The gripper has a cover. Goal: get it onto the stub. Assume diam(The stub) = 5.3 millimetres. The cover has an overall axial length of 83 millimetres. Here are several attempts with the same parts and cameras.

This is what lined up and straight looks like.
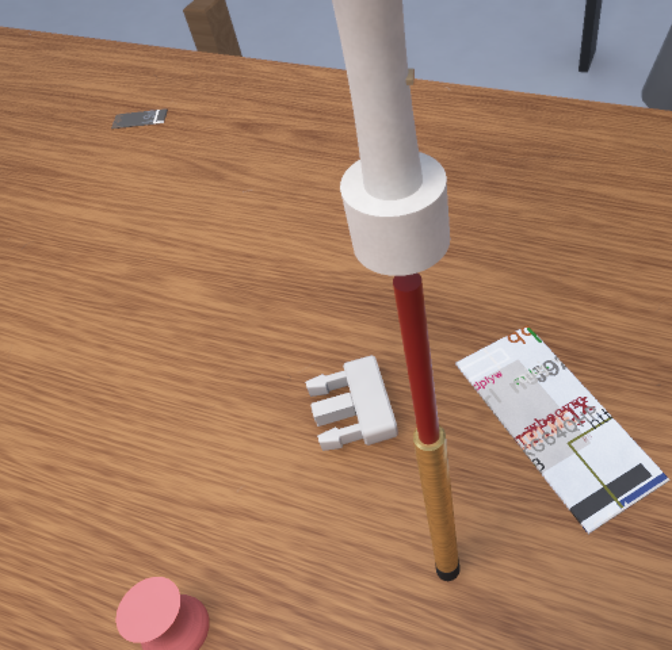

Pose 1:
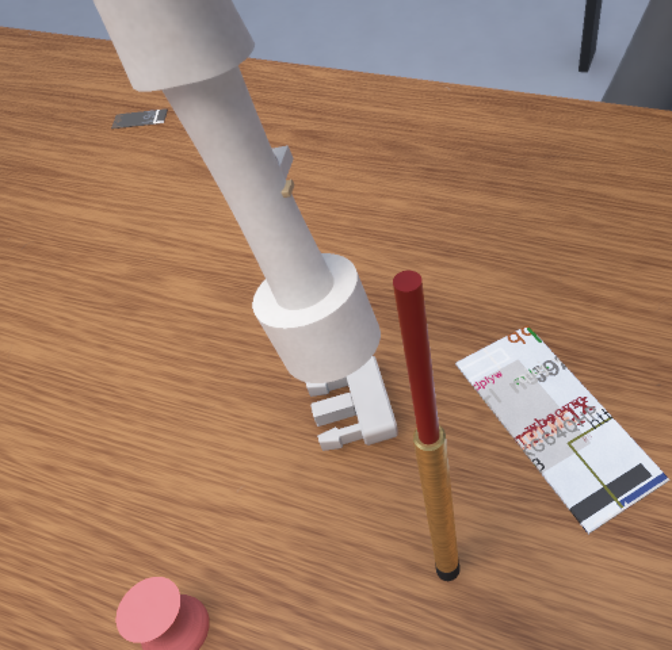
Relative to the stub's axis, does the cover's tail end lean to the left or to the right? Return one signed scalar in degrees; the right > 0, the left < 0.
-8
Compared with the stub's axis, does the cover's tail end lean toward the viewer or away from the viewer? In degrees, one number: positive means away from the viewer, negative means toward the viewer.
7
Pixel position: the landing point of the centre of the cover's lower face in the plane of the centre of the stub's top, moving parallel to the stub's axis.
(334, 351)
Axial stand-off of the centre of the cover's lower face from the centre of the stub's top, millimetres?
1.6 mm
